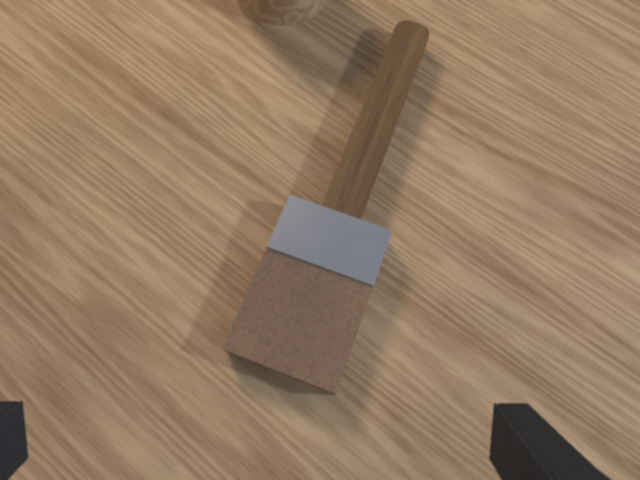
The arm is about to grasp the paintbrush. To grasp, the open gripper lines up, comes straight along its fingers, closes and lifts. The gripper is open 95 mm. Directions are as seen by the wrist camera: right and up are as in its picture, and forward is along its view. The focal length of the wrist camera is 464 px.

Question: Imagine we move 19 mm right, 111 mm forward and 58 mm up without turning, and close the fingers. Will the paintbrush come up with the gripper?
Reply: No

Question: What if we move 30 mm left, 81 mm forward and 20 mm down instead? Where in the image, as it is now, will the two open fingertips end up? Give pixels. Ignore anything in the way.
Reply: (80, 395) and (332, 396)

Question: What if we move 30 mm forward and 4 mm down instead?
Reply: (97, 400) and (450, 401)
